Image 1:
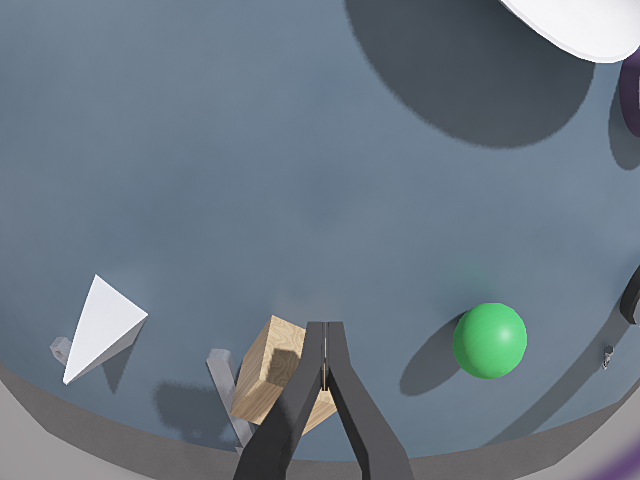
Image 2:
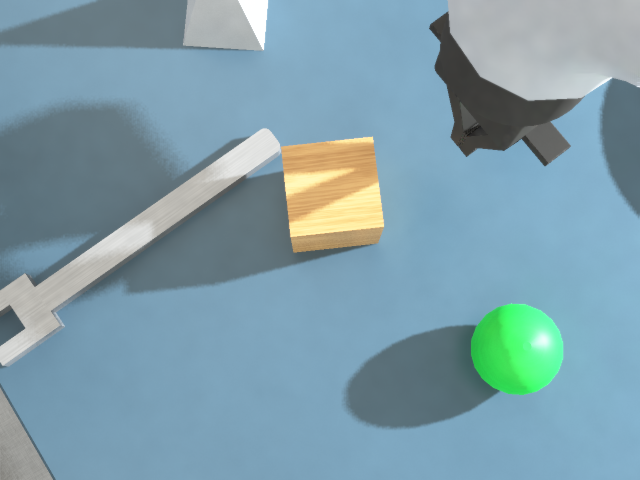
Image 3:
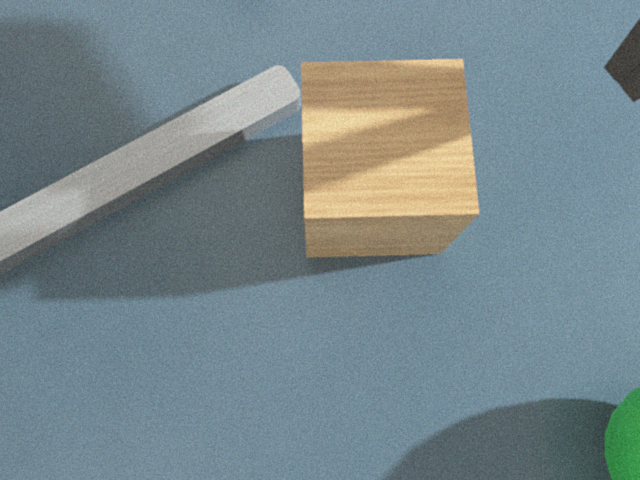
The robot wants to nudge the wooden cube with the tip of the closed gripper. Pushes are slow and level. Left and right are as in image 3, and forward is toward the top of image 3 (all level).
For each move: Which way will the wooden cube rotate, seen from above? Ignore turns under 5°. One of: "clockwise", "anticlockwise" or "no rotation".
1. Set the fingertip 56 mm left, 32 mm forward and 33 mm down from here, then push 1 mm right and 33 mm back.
clockwise
